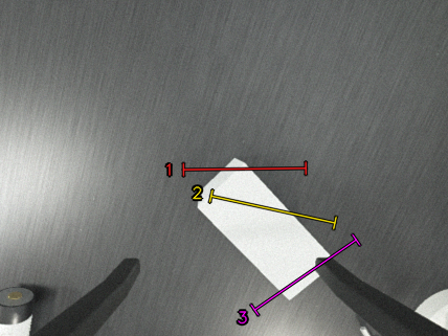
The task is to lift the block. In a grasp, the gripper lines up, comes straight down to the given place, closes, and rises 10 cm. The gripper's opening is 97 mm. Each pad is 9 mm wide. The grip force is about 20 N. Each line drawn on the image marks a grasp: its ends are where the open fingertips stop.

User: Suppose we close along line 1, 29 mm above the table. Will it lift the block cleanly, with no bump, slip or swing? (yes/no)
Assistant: no
